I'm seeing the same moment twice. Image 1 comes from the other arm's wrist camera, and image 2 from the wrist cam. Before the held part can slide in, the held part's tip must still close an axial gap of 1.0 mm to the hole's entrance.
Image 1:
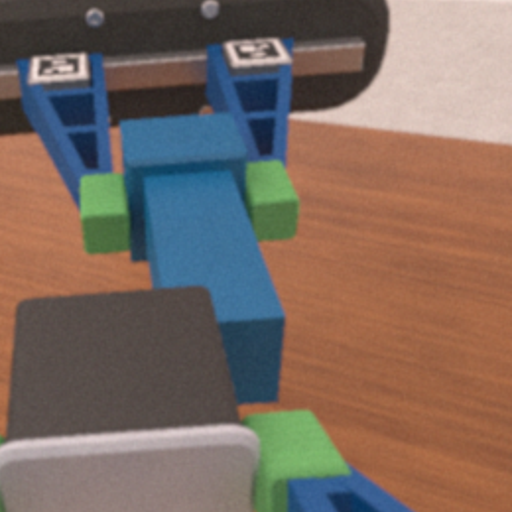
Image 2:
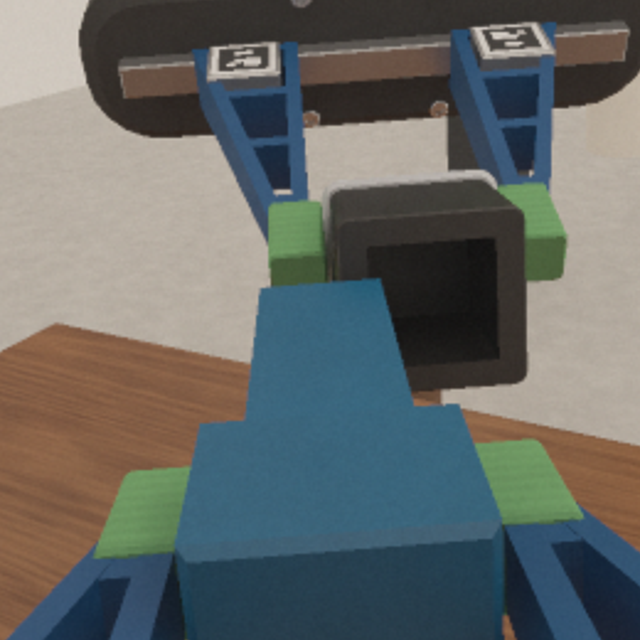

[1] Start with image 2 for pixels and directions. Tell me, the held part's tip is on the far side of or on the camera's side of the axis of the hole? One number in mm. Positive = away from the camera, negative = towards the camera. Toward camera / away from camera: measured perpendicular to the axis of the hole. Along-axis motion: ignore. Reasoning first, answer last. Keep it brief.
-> Image 2: tip at x=324, y=339, hole at x=434, y=304
Image 1: tip at x=225, y=365, hole at x=117, y=361
Let g be the gap along the axis, d the offset away from image 2's camera, and s the offset to the right in image 2
s ≈ -18.3 mm
In image 2 it looks -2.7 mm out along the axis: 0.31 g + 0.93 d + 0.19 s = -2.7
In image 1 it looks -2.1 mm out along the axis: 0.7 g - 0.7 d + 0.14 s = -2.1
Solving: g = 1.1 mm, d = 0.5 mm
Answer: +0.5
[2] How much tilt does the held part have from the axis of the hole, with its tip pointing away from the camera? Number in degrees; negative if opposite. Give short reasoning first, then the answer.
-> If it were straight, the held part would be seen about 18° from end-on
It's seen about 22° from end-on
Its tail end leans 22 - 18 = 4° away from the camera, so its tip points towards the camera
Answer: -4
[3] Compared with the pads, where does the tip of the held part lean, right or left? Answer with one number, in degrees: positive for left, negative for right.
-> 0
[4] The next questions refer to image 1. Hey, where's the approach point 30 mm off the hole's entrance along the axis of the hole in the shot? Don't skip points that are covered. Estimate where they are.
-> x=109, y=252
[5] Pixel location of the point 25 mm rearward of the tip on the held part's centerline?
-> x=204, y=280
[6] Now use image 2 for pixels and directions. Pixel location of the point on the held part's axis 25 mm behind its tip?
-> x=329, y=408
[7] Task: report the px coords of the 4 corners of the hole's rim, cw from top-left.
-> x=366, y=247, x=496, y=236, x=499, y=359, x=374, y=369
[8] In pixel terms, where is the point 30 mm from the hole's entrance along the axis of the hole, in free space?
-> x=466, y=369
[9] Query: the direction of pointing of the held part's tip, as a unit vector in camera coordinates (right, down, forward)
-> [-0.03, -0.33, 0.94]
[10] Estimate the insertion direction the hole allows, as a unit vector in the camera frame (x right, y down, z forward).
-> [-0.03, -0.27, 0.96]
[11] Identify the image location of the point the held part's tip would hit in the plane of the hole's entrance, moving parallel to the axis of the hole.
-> x=324, y=337
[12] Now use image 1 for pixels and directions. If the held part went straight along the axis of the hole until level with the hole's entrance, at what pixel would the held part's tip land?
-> x=226, y=370
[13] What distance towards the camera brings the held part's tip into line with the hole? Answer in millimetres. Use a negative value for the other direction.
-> +5.8
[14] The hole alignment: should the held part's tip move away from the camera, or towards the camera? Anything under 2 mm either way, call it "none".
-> Towards
